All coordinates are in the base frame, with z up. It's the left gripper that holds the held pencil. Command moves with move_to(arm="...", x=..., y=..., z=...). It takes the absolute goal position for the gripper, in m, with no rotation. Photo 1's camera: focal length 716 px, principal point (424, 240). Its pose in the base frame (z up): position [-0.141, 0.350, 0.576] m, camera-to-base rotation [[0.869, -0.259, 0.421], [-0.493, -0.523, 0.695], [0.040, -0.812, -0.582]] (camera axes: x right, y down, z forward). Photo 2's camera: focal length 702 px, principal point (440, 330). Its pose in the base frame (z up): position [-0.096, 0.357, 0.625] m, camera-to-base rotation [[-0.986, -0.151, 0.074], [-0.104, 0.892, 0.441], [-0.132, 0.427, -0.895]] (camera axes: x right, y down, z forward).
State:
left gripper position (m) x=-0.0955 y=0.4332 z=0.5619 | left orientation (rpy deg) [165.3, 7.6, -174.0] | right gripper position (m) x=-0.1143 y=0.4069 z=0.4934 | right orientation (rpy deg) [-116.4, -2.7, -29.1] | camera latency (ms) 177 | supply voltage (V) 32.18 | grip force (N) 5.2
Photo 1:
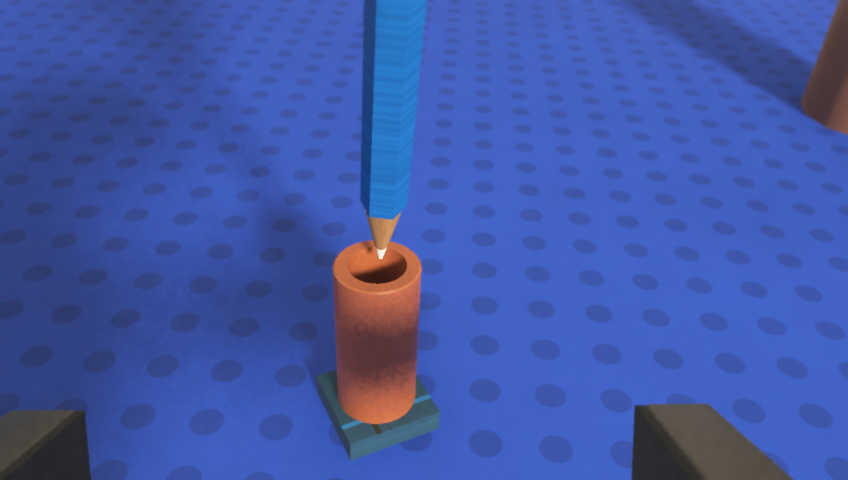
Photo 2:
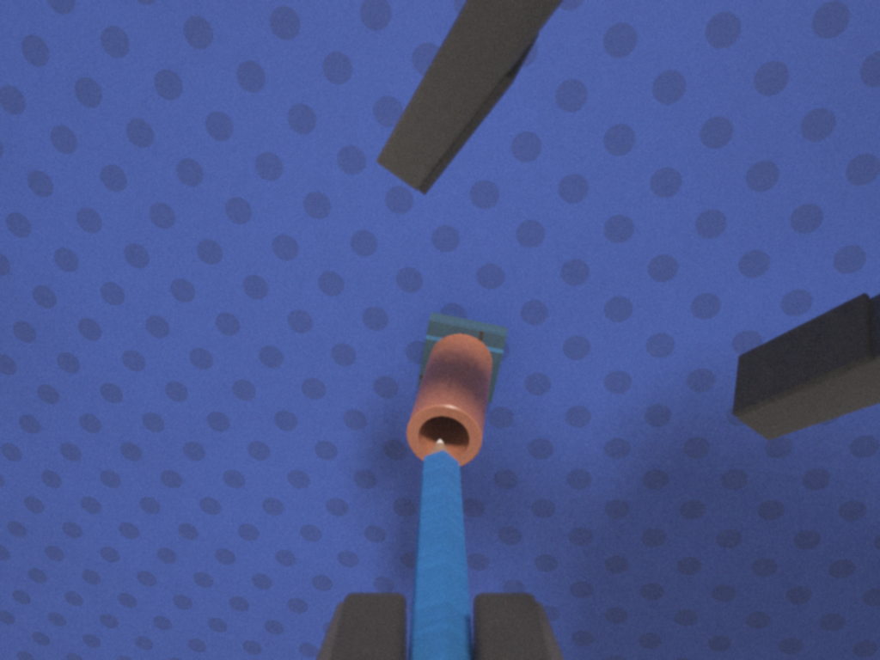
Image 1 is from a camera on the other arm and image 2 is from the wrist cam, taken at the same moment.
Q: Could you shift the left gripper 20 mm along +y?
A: move_to(arm="left", x=-0.0955, y=0.4532, z=0.5619)
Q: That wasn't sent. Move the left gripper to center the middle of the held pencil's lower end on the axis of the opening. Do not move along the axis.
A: move_to(arm="left", x=-0.0962, y=0.4333, z=0.5619)
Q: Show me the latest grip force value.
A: 5.2 N
